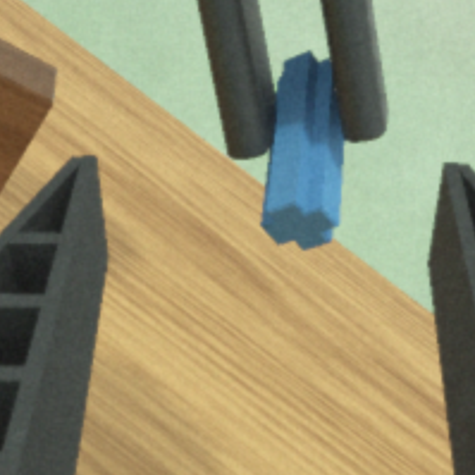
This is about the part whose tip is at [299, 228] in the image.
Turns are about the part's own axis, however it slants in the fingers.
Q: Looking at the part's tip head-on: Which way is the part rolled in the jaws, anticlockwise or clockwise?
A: anticlockwise
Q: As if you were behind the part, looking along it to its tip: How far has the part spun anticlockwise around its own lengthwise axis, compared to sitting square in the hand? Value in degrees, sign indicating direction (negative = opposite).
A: -19
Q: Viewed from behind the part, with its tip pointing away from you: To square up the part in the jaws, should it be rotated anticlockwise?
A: yes
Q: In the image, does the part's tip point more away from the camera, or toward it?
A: toward
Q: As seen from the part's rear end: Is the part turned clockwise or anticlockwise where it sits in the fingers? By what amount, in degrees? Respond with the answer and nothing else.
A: 19 degrees clockwise
